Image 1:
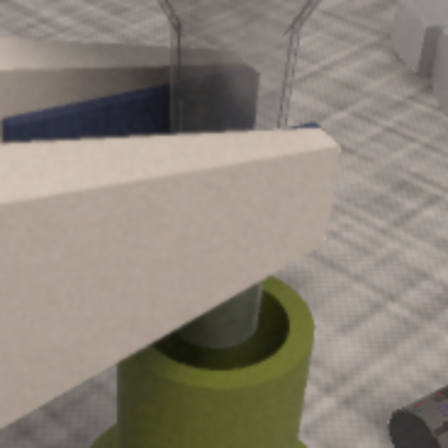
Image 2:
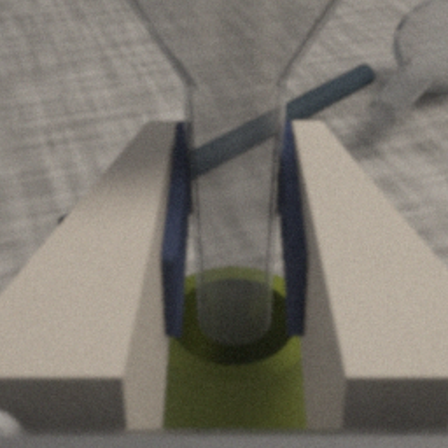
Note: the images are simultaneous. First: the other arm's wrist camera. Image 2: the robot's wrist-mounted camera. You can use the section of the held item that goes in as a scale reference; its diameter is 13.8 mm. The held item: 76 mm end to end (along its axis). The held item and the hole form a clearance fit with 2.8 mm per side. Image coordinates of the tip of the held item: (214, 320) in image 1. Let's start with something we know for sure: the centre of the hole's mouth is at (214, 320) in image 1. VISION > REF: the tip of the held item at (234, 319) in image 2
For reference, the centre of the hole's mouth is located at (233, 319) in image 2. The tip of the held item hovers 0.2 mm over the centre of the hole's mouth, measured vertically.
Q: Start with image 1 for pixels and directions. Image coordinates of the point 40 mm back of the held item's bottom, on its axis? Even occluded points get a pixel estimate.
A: (234, 33)
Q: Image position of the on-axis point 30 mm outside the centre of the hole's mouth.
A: (230, 117)
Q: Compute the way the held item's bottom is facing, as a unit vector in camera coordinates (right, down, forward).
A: [0.04, 0.76, 0.65]
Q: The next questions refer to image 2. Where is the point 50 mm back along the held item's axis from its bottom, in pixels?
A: (234, 15)
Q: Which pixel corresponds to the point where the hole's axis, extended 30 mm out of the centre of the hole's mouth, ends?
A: (233, 153)
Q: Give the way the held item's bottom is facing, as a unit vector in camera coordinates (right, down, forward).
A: [0.00, 0.87, 0.49]
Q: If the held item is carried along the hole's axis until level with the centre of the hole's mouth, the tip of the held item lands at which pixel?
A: (234, 319)
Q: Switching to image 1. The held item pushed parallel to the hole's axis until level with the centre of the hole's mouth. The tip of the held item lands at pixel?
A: (214, 321)
